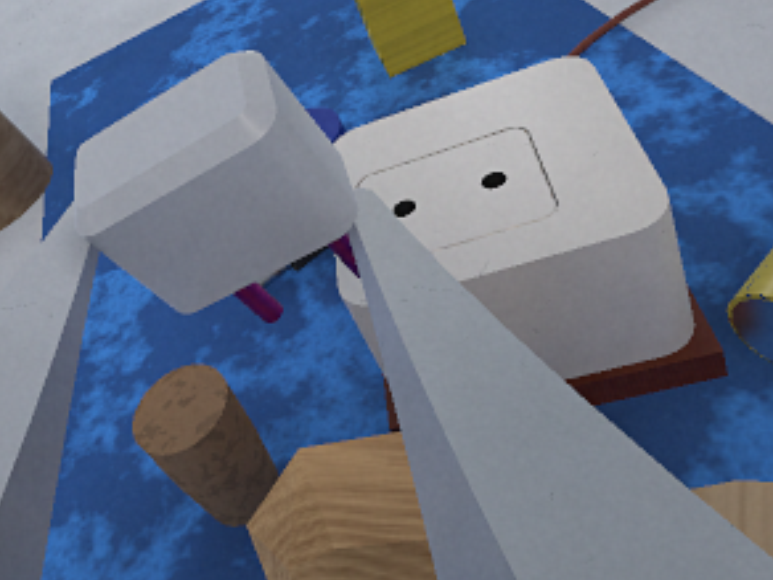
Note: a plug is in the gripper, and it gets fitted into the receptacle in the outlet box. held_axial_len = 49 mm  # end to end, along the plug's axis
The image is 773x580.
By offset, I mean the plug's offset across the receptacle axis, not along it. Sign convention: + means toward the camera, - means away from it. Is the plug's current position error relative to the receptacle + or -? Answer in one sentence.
The error is +.
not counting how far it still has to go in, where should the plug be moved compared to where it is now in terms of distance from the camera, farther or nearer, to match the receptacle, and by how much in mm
farther, 25.9 mm
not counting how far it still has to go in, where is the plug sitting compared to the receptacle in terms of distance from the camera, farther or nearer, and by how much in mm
nearer, 25.9 mm
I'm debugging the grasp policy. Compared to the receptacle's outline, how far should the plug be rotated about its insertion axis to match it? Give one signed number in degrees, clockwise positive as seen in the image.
5.8°
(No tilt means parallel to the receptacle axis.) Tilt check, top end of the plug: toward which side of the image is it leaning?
Left
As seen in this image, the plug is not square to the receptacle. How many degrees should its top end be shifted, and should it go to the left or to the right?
9.4 degrees, to the right
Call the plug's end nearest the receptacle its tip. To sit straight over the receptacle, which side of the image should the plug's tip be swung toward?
Left
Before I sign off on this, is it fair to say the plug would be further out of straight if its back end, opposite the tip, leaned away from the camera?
No
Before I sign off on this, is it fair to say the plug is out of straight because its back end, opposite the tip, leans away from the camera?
No
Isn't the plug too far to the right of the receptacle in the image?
No
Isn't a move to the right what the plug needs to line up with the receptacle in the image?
Yes
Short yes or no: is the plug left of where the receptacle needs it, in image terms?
Yes
